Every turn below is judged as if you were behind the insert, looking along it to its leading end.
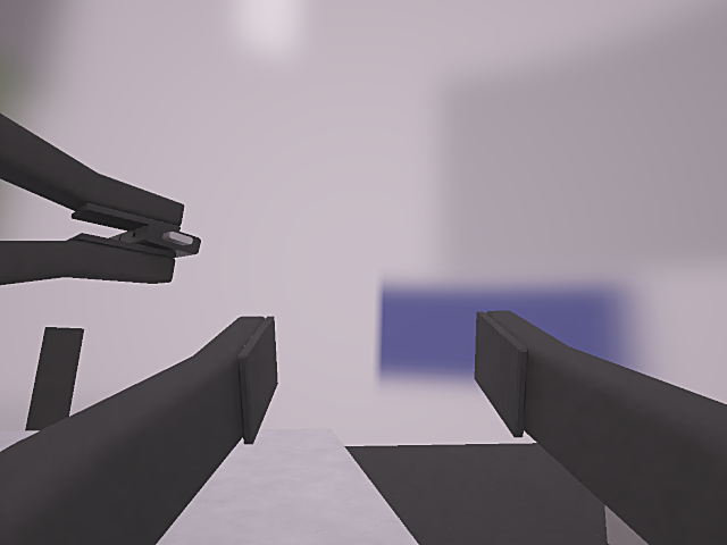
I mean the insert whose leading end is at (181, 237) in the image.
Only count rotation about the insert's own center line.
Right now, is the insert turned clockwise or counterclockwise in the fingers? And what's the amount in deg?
counterclockwise, 4°
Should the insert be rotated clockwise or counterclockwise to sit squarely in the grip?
clockwise
